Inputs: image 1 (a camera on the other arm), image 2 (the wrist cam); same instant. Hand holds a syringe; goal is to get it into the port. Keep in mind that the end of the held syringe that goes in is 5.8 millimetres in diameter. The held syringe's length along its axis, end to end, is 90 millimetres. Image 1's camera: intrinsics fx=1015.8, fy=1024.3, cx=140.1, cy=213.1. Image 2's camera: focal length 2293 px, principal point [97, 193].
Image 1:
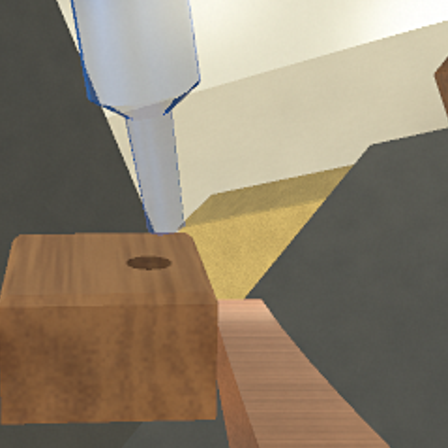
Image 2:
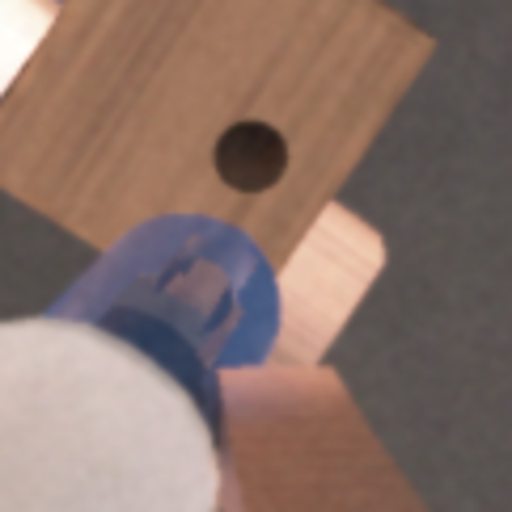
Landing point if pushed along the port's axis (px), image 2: [222, 235]
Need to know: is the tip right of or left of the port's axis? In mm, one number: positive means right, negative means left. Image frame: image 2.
-2
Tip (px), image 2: [226, 252]
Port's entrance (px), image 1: [149, 262]
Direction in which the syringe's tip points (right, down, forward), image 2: [0.21, -0.19, 0.96]
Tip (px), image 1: [166, 227]
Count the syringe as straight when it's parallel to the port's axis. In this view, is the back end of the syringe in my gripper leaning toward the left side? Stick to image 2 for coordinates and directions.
Yes
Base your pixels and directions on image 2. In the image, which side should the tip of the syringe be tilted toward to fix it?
Left
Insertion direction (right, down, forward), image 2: [0.01, -0.19, 0.98]
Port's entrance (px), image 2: [250, 156]
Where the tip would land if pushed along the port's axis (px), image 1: [165, 278]
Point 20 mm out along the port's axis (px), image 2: [265, 204]
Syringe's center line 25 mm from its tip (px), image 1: [135, 30]
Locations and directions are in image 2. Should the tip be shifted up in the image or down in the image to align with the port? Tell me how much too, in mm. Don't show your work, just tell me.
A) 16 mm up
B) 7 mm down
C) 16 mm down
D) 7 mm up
D
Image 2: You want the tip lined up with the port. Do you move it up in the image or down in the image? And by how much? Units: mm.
Up, 7 mm
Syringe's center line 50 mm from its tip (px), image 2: [90, 435]
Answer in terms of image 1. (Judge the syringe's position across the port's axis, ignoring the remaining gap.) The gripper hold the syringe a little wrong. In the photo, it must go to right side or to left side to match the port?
Left side
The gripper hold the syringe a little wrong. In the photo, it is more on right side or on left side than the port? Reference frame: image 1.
Right side
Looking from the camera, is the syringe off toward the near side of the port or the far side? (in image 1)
Near side
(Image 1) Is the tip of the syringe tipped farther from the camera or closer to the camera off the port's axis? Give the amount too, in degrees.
Farther, 7°
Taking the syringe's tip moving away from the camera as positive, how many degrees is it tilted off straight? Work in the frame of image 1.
7°
